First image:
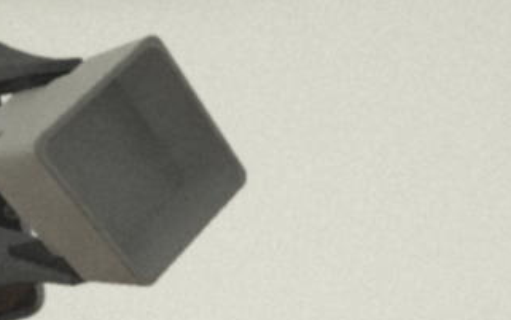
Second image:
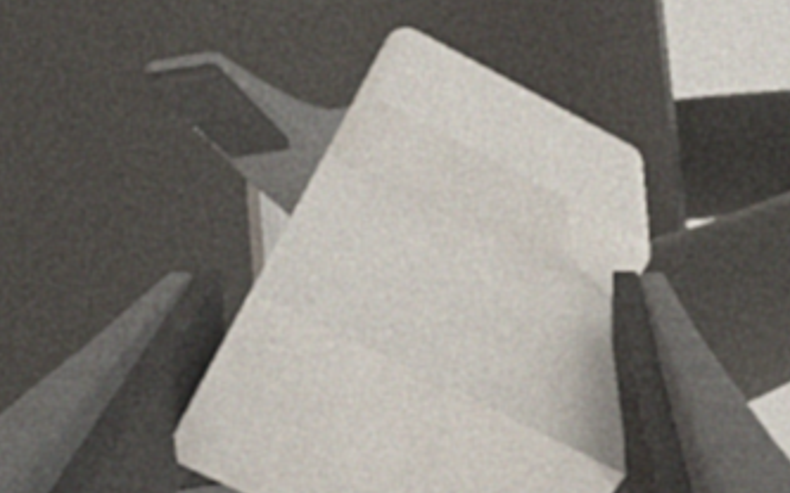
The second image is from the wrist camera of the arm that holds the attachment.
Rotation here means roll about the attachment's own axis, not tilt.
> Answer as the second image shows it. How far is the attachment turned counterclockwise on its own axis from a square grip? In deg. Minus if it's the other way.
-29
